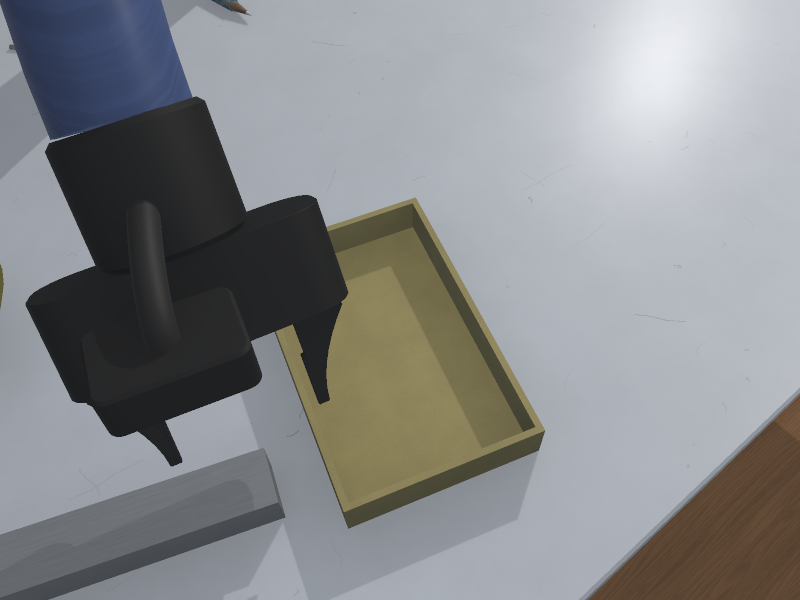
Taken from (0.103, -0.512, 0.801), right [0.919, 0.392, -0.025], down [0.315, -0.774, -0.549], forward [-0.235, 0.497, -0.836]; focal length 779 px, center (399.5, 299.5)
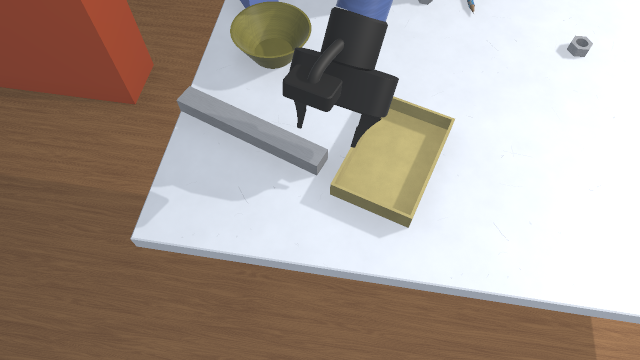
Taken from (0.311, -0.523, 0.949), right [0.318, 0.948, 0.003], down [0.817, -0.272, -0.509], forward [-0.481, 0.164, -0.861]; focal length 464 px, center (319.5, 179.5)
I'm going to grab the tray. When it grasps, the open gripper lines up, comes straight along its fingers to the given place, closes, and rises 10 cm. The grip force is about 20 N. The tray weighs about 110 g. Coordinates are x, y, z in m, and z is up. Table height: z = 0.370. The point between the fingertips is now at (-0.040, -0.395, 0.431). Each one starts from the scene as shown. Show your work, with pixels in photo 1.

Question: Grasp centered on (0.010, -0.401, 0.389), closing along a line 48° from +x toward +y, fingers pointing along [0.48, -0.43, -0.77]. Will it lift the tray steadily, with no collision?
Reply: Open fingertips: (278, 535) and (404, 477)
Their height above the table: 0.019 m
Way in: clear.
The fingers overlap it by 0.014 m from their tips.
Width at the pads: 0.004 m
Once gripped, the pads press on it head-on.
Weight: about 110 g
Center of mass: (385, 351)
The pads can hold that.
Answer: Yes

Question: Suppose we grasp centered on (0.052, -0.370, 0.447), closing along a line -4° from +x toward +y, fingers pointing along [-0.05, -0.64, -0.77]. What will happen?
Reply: Open fingertips: (370, 410) and (507, 474)
Their height above the table: 0.077 m
Way in: clear.
Between the pads: nothing. They close 0.061 m short of it.
Answer: The fingers miss it, and close on air.

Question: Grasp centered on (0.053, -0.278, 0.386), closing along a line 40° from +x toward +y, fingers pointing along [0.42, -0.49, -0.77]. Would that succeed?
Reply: Open fingertips: (434, 367) and (548, 334)
Their height above the table: 0.016 m
Way in: clear.
The fingers overlap it by 0.018 m from their tips.
Width at the pads: 0.004 m
Once gripped, the pads press on it head-on.
Weight: about 110 g
Center of mass: (385, 351)
The pads can hold that.
Answer: Yes.

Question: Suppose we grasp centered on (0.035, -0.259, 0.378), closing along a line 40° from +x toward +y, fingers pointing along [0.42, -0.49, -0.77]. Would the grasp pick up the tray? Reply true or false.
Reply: Open fingertips: (419, 338) and (528, 307)
Their height above the table: 0.008 m
Way in: clear.
The fingers overlap it by 0.029 m from their tips.
Width at the pads: 0.004 m
Once gripped, the pads press on it about 5° from head-on.
Weight: about 110 g
Center of mass: (385, 351)
The pads can hold that.
Answer: true

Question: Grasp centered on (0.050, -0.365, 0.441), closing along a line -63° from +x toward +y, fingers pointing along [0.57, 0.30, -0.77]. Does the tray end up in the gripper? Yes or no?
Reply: Open fingertips: (429, 370) and (444, 509)
Their height above the table: 0.071 m
Way in: clear.
Between the pads: nothing. They close 0.054 m short of it.
Answer: No
